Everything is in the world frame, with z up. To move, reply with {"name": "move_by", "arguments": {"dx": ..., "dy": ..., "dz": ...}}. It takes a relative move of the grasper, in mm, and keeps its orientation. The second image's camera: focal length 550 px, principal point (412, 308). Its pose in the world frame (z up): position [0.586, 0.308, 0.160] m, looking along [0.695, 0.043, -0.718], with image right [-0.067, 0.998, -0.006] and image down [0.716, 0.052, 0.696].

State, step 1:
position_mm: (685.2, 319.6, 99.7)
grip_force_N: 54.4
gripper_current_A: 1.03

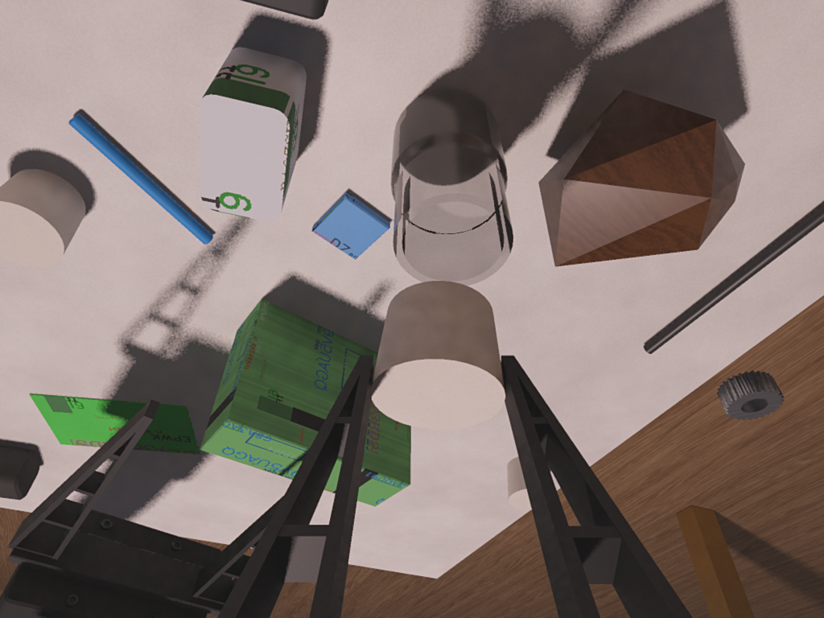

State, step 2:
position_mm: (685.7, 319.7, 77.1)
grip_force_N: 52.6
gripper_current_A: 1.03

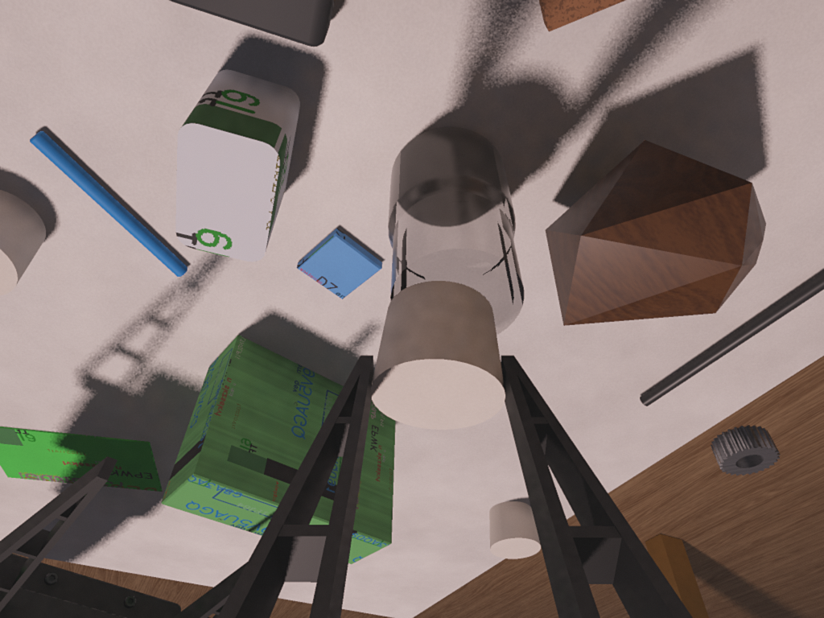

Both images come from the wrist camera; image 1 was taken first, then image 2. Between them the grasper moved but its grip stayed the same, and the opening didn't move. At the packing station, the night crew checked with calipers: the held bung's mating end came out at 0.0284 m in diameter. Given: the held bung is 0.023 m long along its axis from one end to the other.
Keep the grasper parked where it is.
{"name": "move_by", "arguments": {"dx": 0.0, "dy": 0.0, "dz": 0.0}}
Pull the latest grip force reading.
52.6 N
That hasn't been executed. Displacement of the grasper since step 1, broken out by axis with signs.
(0.5, 0.1, -22.6)
